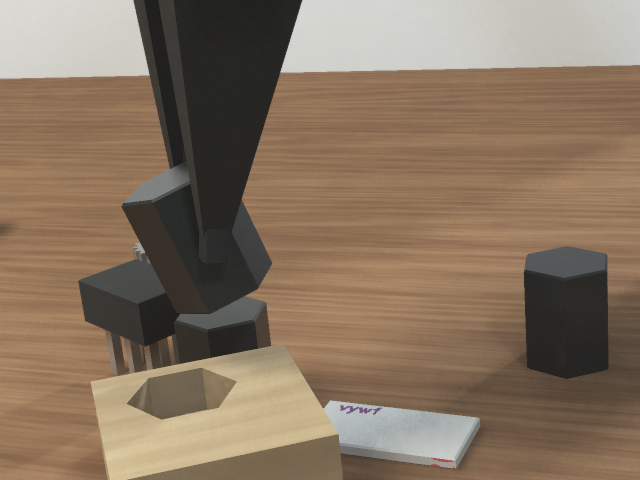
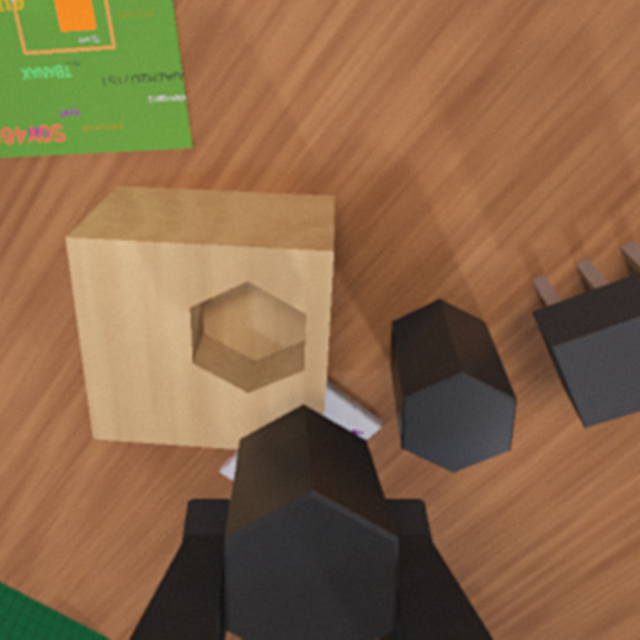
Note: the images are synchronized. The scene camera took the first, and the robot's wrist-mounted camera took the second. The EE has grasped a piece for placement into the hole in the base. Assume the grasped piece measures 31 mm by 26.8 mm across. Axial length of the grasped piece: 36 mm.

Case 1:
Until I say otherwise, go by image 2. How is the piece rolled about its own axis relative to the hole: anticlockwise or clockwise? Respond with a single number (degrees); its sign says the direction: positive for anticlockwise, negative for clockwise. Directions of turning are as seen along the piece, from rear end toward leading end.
1

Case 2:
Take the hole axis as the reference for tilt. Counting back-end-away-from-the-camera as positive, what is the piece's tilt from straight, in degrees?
-18 degrees

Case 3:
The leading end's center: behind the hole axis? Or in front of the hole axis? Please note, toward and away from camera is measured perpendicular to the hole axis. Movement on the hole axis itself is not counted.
behind

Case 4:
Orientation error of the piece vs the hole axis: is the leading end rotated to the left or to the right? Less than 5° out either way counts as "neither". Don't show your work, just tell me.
neither

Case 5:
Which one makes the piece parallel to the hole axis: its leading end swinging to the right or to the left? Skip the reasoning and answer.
right
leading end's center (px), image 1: (225, 289)
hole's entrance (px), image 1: (182, 392)
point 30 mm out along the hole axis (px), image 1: (167, 293)
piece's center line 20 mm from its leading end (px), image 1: (195, 229)
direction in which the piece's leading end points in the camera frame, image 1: [0.40, 0.86, 0.30]
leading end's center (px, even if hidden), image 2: (302, 472)
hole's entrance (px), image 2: (247, 339)
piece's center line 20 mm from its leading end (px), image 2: (306, 526)
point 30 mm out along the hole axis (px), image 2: (226, 426)
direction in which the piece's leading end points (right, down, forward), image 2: [-0.01, -0.11, 0.99]
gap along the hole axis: 22 mm
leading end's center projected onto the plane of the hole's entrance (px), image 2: (307, 404)
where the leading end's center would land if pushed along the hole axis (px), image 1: (234, 359)

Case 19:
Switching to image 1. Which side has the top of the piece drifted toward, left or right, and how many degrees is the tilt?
Left, 18°

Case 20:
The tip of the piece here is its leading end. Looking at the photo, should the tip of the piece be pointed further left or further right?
It should be pointed further left.
